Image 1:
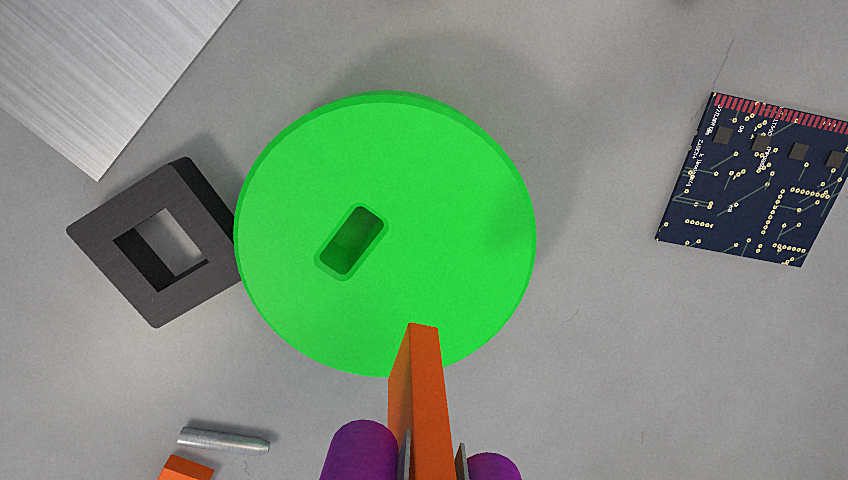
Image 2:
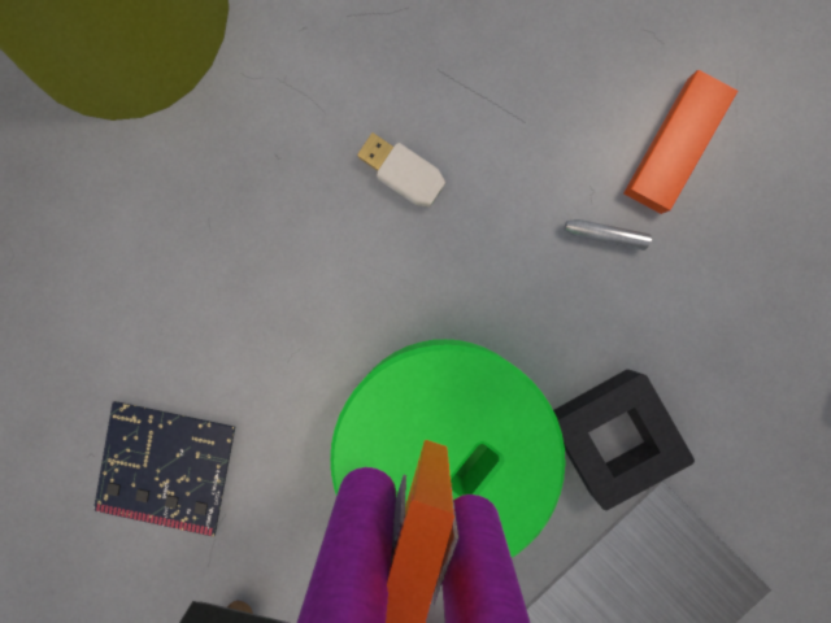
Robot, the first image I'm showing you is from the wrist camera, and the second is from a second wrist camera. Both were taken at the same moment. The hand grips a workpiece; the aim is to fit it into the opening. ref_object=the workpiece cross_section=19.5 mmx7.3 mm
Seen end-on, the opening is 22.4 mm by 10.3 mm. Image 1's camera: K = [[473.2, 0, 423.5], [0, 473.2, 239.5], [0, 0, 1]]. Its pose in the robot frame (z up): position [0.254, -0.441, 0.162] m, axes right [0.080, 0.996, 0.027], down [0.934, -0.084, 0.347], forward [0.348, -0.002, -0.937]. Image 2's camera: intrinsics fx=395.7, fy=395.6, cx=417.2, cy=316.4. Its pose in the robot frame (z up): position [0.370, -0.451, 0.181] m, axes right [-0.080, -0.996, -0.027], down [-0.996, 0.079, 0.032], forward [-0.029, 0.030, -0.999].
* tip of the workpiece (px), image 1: (412, 355)
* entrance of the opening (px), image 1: (350, 243)
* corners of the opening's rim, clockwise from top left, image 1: (358, 204), (386, 225), (343, 279), (315, 260)
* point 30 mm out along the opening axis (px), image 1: (336, 286)
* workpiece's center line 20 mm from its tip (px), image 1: (415, 424)
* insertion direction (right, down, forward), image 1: [-0.03, -0.35, 0.94]
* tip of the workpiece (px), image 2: (427, 475)
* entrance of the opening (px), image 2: (474, 473)
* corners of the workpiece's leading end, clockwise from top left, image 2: (424, 439), (447, 446), (429, 511), (405, 503)
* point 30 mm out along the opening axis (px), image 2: (485, 514)
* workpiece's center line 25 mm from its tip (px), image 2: (423, 502)
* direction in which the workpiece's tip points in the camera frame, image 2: [0.06, 0.14, 0.99]
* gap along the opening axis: 36.8 mm
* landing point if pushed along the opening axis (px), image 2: (427, 434)
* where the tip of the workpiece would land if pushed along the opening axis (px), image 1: (411, 287)

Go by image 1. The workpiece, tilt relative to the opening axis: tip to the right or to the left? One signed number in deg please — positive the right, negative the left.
-3.1

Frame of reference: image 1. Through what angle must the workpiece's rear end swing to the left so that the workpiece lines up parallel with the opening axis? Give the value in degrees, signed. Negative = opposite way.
3.1

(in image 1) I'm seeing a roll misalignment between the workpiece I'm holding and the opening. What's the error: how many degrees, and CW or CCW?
21.7° CCW

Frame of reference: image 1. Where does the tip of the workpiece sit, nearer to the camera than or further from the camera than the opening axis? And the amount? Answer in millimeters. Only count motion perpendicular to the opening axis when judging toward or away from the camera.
12.1 mm further

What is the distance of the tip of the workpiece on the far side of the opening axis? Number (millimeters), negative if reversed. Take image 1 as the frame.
12.1

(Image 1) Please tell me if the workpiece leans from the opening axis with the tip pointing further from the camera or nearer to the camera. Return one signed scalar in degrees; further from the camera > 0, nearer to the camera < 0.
-9.3

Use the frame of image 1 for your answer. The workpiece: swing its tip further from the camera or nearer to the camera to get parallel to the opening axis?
further
